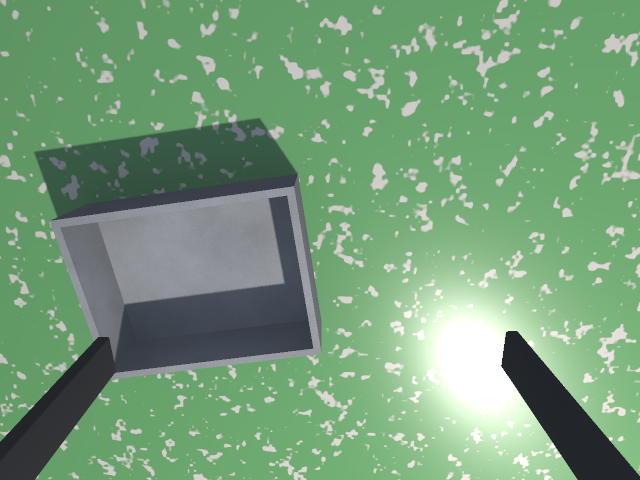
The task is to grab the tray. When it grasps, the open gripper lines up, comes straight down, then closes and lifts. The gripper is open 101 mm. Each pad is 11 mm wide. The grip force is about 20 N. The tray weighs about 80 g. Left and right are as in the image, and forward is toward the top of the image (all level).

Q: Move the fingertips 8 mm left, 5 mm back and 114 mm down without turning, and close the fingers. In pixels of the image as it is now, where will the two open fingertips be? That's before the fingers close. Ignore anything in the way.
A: (202, 234) and (394, 231)

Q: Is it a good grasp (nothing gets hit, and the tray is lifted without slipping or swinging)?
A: Yes.

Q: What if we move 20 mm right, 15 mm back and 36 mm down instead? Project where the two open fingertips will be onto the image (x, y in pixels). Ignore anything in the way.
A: (226, 330) and (511, 326)

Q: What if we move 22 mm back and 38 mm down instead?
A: (173, 344) and (450, 340)
